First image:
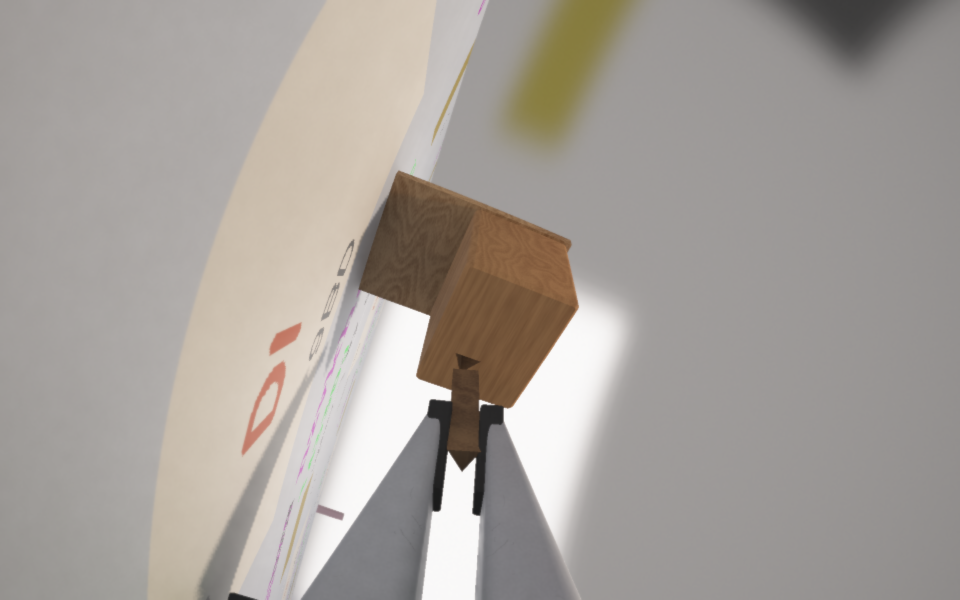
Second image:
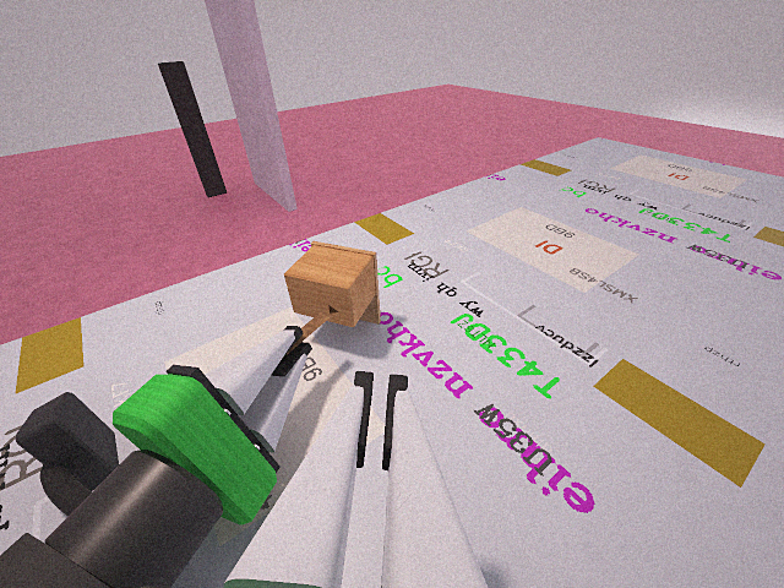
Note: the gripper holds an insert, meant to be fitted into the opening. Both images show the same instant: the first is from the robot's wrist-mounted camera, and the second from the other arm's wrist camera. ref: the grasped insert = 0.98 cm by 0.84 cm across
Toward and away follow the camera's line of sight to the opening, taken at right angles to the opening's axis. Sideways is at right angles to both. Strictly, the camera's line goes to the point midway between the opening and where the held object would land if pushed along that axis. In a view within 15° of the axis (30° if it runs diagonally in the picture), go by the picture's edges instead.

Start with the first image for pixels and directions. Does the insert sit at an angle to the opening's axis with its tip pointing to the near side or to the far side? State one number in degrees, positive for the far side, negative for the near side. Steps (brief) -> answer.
Tip at (465, 375)
30 mm back along its center line: (464, 420)
If it were straight, that would be at (458, 436)
The difference has a component of 14.2 px to the near side
At about 1.93 px/mm, that's 14.2 / 1.93 = 7.4 mm
Its rear end leans asin(7.4 / 30) = 14° that way, so its tip points to the far side
Answer: 14
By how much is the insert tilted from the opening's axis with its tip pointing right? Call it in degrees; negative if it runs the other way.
-2
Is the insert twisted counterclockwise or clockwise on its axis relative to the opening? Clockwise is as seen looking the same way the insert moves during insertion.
counterclockwise
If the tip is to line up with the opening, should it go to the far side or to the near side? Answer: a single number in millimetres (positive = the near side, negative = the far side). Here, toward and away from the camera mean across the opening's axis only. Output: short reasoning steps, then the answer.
The first image: tip at (465, 375), opening at (465, 362)
The second image: tip at (325, 316), opening at (332, 310)
Let g be the gap along the axis, d the offset away from the first image's camera, and s the offset to the right in the first image
s ≈ 0.6 mm
In the first image it looks 5.1 mm out along the axis: 0.66 g + 0.75 d = 5.1
In the second image it looks 7.8 mm out along the axis: 0.78 g - 0.48 d - 0.4 s = 7.8
Solving: g = 9.4 mm, d = -1.5 mm
Answer: -1.5
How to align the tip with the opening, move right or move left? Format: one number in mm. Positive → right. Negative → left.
-0.6
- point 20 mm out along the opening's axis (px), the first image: (460, 398)
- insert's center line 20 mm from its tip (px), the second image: (308, 331)
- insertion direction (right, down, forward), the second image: [0.35, -0.59, 0.72]
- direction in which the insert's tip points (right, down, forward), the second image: [0.57, -0.55, 0.61]
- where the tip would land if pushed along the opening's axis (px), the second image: (330, 309)
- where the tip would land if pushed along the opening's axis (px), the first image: (467, 359)
